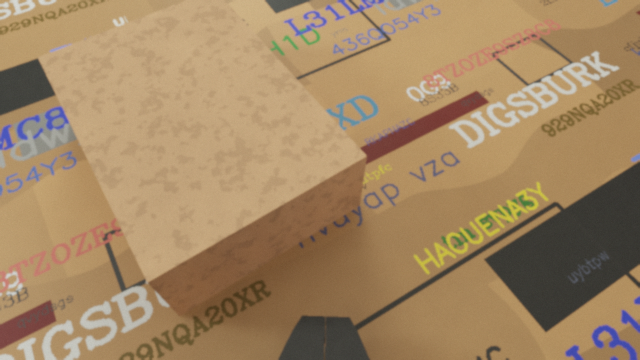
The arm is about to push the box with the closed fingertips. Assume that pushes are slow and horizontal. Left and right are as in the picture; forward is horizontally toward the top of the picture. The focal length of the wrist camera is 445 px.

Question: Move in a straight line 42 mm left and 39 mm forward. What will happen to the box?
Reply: It slides, and turns clockwise by about 15° (seen from above).

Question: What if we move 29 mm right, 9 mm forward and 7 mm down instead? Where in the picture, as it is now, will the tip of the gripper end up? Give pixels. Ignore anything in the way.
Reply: (414, 303)
